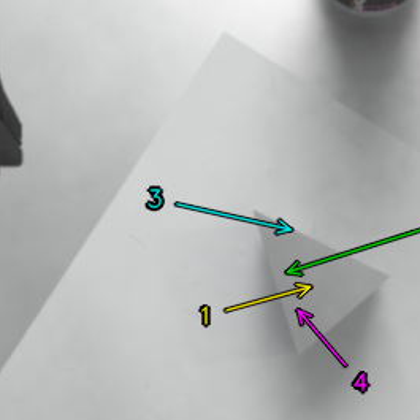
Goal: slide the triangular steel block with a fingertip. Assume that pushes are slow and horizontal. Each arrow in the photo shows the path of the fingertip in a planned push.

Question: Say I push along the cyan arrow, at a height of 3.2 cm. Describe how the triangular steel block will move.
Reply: It slides, and turns clockwise by about 35° (seen from above).
